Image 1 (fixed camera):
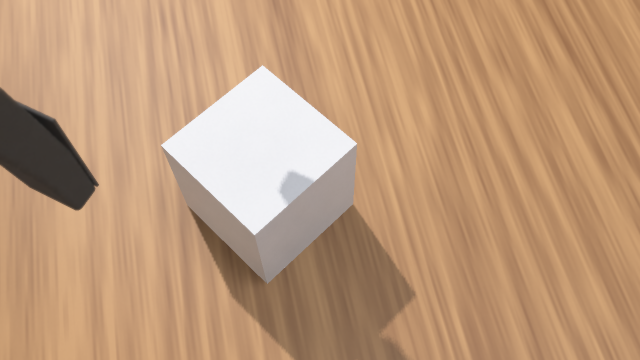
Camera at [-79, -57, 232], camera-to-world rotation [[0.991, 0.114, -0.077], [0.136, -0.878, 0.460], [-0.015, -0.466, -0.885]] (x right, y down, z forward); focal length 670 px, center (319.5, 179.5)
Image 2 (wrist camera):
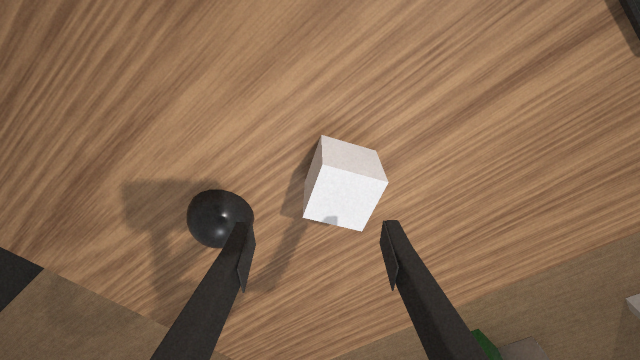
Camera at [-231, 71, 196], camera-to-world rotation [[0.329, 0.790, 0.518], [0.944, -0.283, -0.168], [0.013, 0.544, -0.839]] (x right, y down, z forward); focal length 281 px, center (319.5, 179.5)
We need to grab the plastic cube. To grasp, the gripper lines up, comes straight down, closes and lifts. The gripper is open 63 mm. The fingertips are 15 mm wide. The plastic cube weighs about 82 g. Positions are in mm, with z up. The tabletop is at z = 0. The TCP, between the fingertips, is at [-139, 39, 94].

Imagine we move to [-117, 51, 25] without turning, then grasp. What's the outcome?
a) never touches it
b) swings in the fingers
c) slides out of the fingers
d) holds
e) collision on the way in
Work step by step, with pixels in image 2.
Open fingertips: [298, 184] and [384, 183]
Their height above the table: 25 mm
Way in: clear.
The fingers overlap it by 20 mm from their tips.
Width at the pads: 51 mm
Once gripped, the pads press on it about 15° from head-on.
Weight: about 82 g
Center of mass: [341, 182], 1 mm horizontally from the middle of where it's gripped
The pads can hold that.
Answer: d

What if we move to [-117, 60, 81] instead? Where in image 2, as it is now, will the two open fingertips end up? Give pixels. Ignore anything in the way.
[309, 234] and [422, 232]

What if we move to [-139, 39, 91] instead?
[255, 229] and [380, 228]
